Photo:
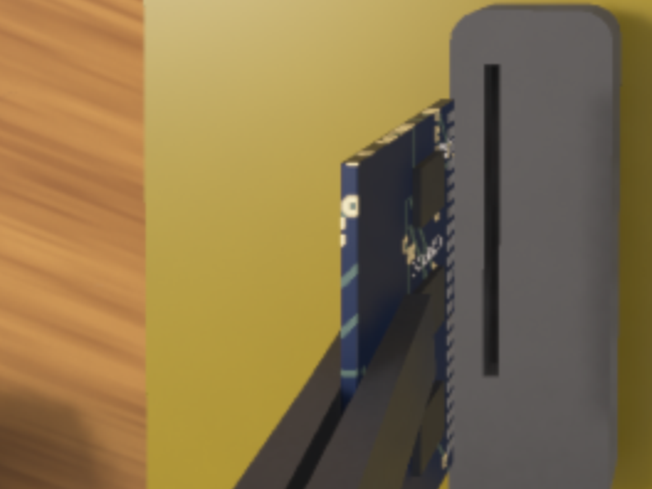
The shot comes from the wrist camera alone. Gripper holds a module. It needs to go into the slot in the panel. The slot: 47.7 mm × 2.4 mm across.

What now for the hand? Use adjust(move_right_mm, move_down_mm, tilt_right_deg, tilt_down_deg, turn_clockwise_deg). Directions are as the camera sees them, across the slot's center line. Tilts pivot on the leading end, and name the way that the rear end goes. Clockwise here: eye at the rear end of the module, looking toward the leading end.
adjust(-0.2, -0.2, 0, 0, 0)
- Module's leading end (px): [447, 281]
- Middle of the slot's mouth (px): [491, 221]
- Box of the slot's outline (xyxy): [482, 63, 500, 376]
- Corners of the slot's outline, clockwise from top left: [484, 63], [500, 64], [498, 376], [482, 376]
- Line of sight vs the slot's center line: 17°
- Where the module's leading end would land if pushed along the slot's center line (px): [493, 222]
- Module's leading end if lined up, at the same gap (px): [446, 279]
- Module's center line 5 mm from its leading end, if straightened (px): [438, 292]
